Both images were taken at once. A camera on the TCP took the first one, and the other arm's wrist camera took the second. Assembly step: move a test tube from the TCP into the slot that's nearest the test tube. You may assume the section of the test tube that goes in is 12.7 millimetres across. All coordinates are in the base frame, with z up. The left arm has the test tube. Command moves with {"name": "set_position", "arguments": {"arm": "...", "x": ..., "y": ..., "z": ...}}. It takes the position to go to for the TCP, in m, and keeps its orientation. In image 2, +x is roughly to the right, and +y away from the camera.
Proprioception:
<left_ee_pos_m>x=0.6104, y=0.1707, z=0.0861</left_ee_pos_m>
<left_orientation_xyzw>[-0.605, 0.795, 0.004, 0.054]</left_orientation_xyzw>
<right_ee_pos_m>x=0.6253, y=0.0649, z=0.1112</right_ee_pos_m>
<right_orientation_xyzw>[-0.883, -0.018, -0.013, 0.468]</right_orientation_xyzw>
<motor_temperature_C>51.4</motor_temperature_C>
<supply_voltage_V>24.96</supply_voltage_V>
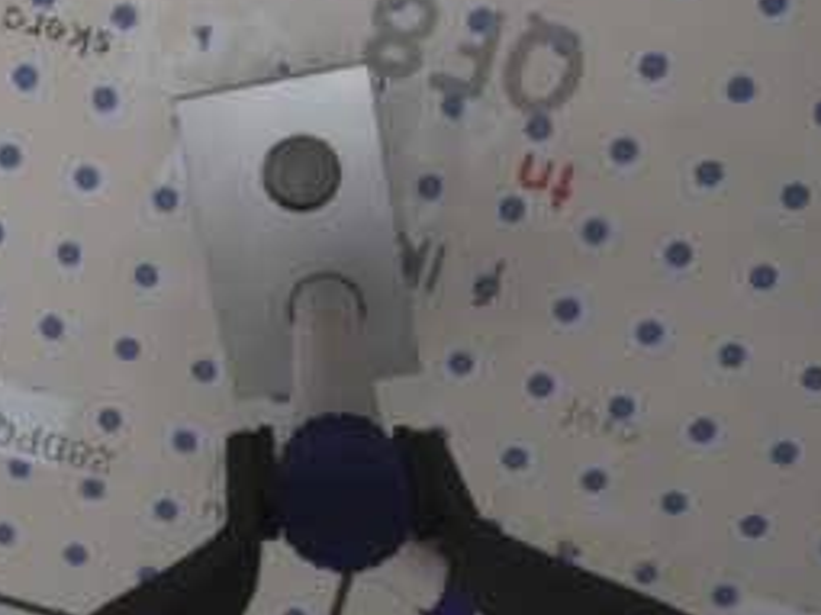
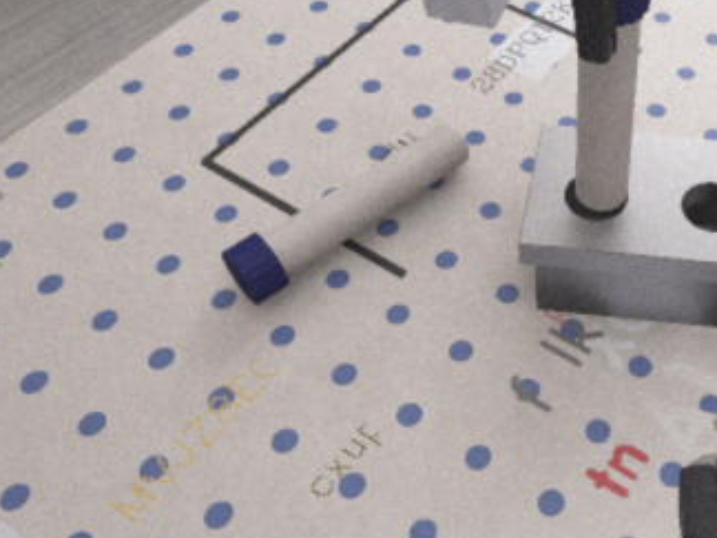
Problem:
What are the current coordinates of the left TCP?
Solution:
x=0.6104, y=0.1707, z=0.0861
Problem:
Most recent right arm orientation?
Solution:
[-0.883, -0.018, -0.013, 0.468]
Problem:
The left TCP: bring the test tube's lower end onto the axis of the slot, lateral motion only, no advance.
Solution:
{"name": "set_position", "arguments": {"arm": "left", "x": 0.6092, "y": 0.1708, "z": 0.0861}}
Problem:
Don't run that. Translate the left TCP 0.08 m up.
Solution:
{"name": "set_position", "arguments": {"arm": "left", "x": 0.6104, "y": 0.1707, "z": 0.1661}}
